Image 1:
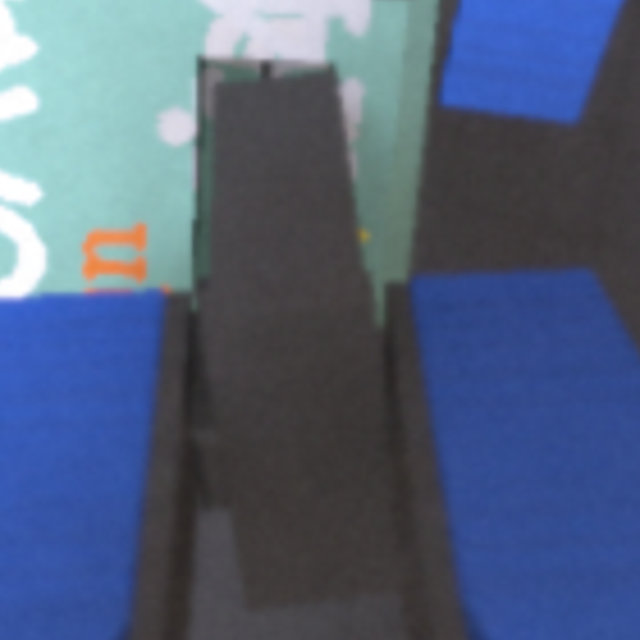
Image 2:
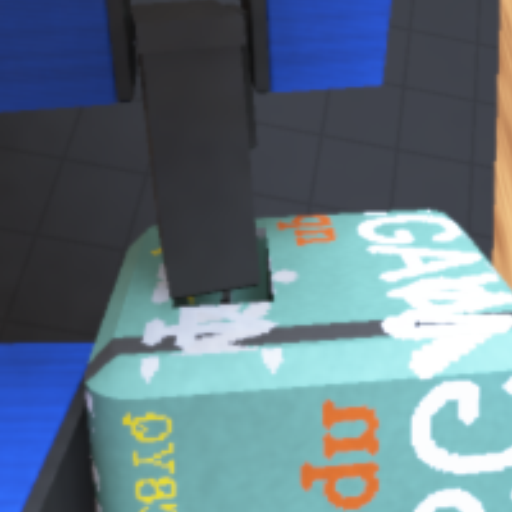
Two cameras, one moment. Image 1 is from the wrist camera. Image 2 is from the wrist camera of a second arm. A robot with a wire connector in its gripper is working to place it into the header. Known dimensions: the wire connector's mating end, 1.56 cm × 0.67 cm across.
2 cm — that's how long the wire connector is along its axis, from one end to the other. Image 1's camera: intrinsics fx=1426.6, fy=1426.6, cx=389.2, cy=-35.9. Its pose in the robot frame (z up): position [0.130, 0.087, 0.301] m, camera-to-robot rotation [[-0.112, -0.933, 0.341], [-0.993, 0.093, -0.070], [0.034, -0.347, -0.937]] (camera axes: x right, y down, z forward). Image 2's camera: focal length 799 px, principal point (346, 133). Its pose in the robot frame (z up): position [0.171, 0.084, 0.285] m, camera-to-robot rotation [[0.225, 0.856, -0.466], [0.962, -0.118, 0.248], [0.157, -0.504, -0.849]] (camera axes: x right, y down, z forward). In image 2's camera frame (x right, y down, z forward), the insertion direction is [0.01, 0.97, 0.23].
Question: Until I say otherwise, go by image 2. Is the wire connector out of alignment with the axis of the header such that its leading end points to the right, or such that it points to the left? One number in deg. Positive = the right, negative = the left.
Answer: +3
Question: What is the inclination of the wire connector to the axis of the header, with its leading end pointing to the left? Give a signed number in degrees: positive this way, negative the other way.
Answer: -3
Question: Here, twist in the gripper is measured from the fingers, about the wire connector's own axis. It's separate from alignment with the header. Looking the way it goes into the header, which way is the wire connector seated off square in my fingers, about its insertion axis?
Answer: Counterclockwise
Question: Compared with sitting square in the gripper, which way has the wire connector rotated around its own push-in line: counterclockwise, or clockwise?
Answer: It has rotated counterclockwise, by 4 degrees.
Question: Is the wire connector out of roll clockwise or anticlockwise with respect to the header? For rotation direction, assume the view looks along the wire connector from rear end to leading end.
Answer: anticlockwise
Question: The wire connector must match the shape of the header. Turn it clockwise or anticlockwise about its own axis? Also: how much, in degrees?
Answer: 8° clockwise
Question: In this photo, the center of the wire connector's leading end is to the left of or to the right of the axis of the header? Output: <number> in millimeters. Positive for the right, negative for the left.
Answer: -1.6
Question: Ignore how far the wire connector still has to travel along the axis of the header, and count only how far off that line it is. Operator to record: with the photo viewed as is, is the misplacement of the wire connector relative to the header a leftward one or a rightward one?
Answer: Leftward
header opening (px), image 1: (260, 183)
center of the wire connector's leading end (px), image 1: (289, 193)
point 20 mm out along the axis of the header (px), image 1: (247, 449)
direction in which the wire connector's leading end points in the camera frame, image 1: [-0.10, -0.44, 0.89]
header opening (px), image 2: (224, 262)
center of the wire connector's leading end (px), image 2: (204, 256)
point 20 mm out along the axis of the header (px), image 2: (214, 22)
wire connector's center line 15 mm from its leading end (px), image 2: (186, 78)
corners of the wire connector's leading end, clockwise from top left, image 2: (157, 230), (230, 219), (260, 287), (170, 302)
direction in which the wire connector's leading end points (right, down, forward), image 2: [0.05, 0.97, 0.25]
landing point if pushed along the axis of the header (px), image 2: (204, 263)
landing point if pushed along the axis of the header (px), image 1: (289, 186)
